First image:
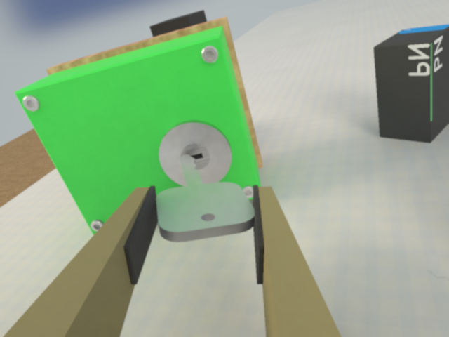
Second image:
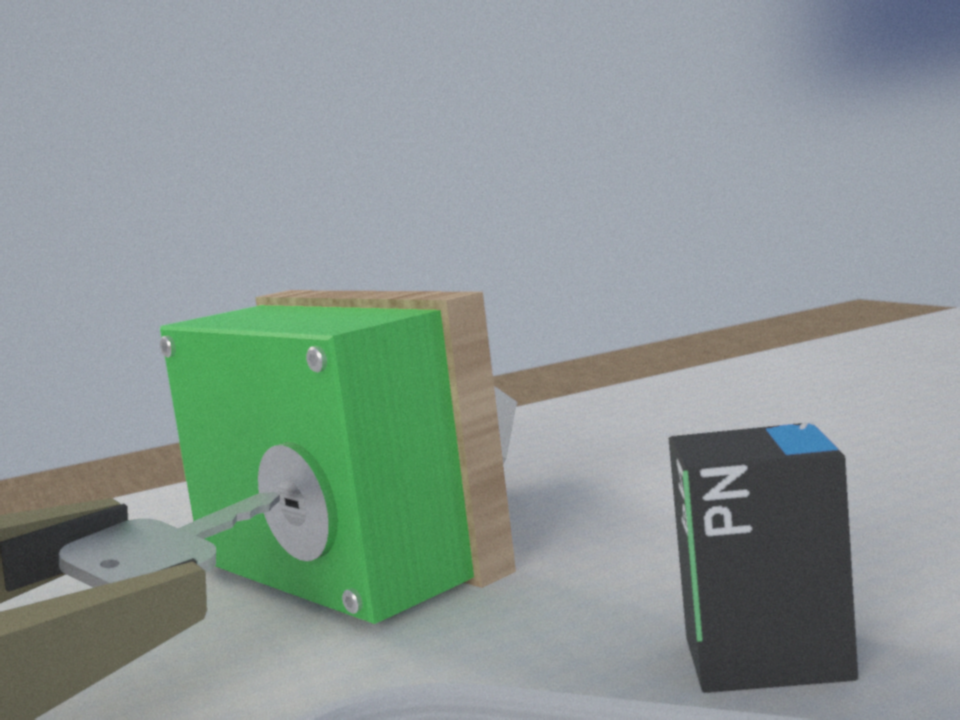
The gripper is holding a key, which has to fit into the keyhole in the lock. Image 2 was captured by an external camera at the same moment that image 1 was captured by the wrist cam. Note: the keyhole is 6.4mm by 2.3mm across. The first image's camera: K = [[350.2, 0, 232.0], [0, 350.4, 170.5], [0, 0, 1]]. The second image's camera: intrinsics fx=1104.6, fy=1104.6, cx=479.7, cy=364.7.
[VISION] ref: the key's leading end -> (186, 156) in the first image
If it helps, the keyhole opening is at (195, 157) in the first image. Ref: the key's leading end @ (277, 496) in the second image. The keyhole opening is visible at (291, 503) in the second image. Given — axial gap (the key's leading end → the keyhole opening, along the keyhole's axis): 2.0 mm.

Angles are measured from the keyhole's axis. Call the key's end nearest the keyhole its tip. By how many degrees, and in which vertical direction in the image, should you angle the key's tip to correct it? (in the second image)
3° down

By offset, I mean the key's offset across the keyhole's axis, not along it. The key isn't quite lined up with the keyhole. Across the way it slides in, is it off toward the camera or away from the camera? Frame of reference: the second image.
away

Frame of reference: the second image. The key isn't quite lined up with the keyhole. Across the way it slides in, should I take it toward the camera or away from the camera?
toward

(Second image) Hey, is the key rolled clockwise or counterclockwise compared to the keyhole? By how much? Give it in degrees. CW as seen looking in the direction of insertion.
Clockwise, 14 degrees

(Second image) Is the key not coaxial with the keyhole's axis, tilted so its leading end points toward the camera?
No

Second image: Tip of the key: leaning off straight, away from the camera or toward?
Away

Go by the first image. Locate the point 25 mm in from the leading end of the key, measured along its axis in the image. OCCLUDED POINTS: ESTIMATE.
(194, 181)

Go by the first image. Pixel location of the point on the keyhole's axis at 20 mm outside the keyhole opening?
(190, 180)

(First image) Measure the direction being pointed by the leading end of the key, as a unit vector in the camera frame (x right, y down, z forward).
[-0.24, -0.38, 0.90]

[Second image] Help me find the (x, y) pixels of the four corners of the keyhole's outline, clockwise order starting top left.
(284, 497), (298, 500), (299, 509), (285, 505)

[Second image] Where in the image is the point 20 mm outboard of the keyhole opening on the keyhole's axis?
(222, 527)

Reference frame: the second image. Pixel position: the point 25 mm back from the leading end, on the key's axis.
(204, 528)

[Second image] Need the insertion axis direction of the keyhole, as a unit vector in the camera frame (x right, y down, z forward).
[0.72, -0.21, 0.67]

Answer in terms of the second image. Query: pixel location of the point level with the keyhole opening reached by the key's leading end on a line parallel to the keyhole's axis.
(283, 494)

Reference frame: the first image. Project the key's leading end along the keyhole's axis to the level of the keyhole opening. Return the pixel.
(186, 154)

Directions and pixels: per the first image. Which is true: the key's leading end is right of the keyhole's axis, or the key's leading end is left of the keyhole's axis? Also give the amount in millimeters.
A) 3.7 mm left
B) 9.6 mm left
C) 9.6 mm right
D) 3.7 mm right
A
